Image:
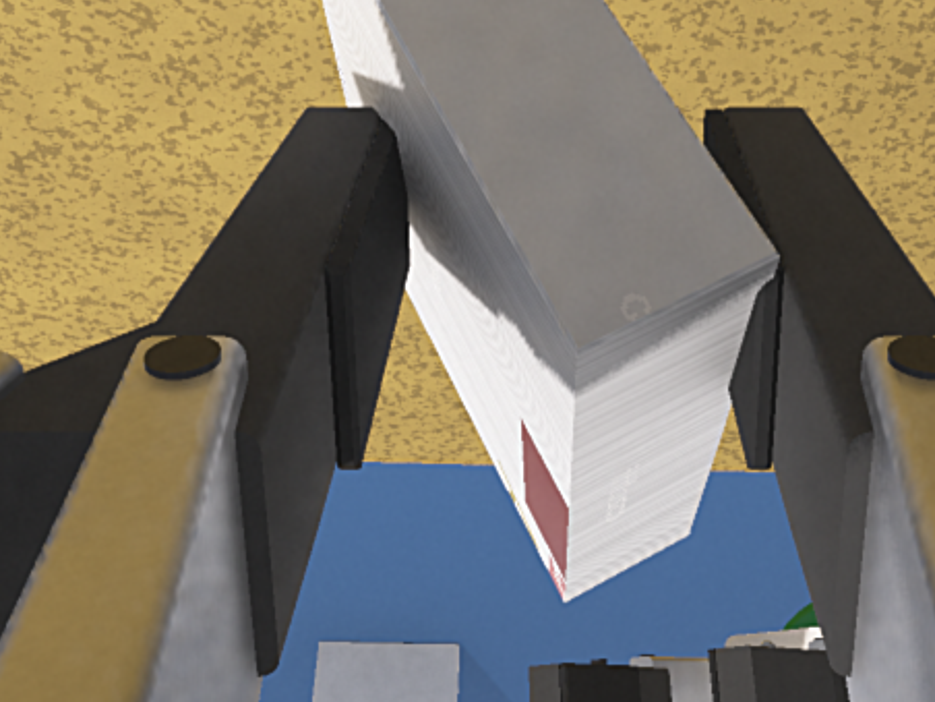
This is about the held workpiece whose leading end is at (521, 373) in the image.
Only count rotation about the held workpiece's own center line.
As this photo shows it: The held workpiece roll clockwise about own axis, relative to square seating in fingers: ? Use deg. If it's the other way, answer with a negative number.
-28

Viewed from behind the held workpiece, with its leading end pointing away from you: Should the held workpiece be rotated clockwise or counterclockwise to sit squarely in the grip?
Clockwise

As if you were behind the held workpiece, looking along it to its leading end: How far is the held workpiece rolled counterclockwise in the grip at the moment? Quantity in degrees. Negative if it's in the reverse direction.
+28

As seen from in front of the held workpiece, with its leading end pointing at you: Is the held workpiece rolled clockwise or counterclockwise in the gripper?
Clockwise
